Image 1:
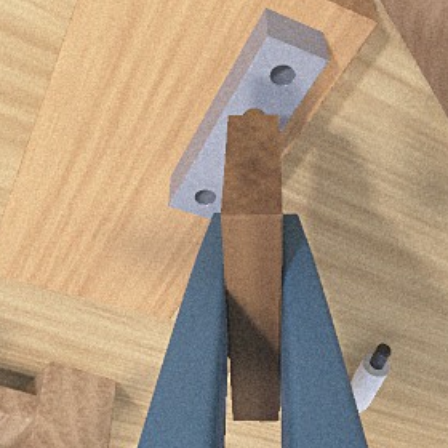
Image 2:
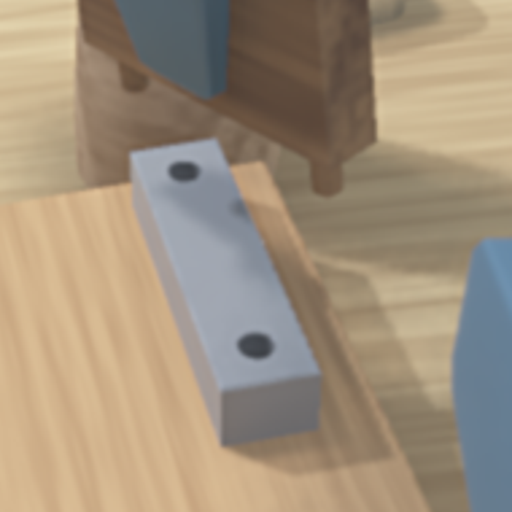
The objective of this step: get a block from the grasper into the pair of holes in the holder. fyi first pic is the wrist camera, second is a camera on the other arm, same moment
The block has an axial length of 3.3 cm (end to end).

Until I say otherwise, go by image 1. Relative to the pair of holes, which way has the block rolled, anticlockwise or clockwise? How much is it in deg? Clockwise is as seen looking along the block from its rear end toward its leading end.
27° anticlockwise
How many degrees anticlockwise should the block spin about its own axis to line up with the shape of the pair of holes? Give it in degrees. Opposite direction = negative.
-27
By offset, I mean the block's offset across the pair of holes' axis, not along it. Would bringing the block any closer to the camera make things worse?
Yes
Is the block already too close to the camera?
Yes
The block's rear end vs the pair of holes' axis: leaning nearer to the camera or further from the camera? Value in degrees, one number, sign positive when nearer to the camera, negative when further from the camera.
+6
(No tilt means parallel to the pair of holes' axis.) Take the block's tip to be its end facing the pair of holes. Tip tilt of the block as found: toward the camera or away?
As found, the tip is tilted 6° away from the camera.
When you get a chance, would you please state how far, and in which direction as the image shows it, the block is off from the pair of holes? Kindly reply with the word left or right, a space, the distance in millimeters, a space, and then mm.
right 2.6 mm
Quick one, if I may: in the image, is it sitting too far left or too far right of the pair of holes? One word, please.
right
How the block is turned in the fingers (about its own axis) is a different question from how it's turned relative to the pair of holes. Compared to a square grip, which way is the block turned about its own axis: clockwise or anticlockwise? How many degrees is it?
1° anticlockwise
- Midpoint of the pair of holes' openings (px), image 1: [240, 141]
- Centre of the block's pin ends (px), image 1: [255, 198]
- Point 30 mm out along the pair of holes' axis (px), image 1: [243, 250]
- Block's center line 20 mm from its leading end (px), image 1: [254, 274]
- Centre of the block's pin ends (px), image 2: [226, 136]
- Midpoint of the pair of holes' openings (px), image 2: [218, 252]
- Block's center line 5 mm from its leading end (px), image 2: [223, 105]
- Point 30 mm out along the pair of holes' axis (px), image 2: [218, 76]
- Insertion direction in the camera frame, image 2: [0.07, 0.79, 0.61]
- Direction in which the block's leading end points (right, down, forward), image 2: [0.16, 0.82, 0.55]
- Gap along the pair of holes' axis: 18.3 mm
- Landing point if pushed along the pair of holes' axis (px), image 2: [226, 240]
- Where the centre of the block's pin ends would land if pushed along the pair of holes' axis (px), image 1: [252, 137]
